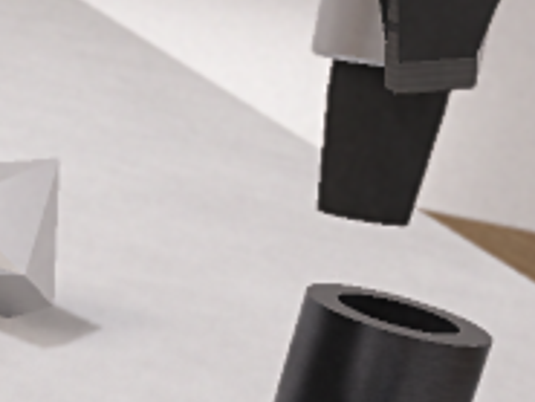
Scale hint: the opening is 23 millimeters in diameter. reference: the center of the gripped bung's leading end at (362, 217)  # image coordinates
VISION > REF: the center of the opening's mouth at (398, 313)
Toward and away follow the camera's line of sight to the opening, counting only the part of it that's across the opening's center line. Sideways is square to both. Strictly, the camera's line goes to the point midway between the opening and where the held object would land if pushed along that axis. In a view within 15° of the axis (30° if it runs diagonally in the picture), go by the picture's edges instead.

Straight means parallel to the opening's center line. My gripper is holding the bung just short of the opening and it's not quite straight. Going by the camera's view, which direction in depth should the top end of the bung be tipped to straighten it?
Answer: Toward the camera

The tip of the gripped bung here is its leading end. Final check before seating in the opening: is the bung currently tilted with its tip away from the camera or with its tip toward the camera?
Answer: It is tilted with its tip 3° toward the camera.

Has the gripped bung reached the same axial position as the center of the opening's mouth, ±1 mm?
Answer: no
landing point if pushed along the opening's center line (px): (342, 284)
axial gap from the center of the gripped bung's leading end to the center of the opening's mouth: 14 mm
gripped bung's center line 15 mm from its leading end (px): (377, 142)

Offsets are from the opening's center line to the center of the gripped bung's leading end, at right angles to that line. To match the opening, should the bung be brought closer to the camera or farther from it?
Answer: Closer

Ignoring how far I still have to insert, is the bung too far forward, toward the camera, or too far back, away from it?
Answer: It's too far back.

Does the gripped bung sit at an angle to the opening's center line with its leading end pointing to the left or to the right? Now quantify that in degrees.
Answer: 5° right

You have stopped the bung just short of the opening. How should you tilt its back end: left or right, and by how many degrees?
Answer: Right, 5°
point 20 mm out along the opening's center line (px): (429, 213)
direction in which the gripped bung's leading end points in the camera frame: [-0.14, 0.97, 0.19]
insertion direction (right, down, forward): [-0.20, 0.94, 0.26]
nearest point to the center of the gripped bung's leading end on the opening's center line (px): (419, 242)
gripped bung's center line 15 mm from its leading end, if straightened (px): (384, 143)
